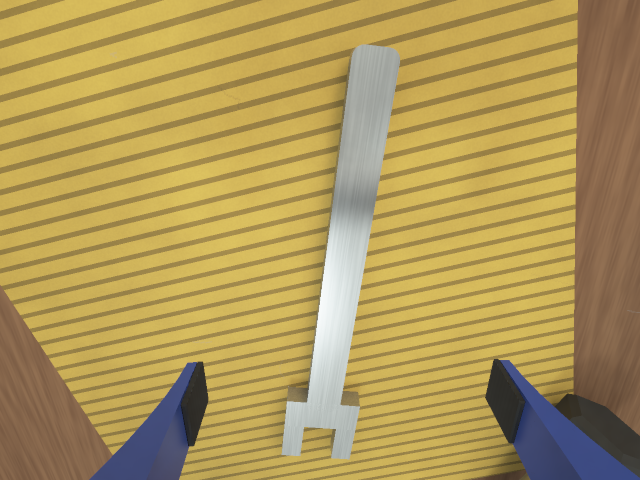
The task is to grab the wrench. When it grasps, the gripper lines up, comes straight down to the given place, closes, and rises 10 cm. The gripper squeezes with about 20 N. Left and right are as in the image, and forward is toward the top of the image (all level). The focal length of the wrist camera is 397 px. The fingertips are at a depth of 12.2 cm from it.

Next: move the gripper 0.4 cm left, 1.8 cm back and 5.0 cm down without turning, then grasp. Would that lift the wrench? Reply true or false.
false

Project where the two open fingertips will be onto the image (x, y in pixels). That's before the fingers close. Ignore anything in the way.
(231, 330) and (428, 329)

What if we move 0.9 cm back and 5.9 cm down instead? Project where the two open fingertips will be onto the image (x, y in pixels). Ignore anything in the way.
(241, 302) and (433, 300)

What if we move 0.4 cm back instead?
(207, 391) and (486, 389)

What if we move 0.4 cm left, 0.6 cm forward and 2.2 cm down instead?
(208, 322) and (455, 320)

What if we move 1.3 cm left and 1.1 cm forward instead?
(157, 351) and (451, 349)

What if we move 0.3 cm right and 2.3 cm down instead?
(231, 333) and (471, 331)

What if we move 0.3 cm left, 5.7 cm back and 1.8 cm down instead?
(226, 458) and (440, 456)
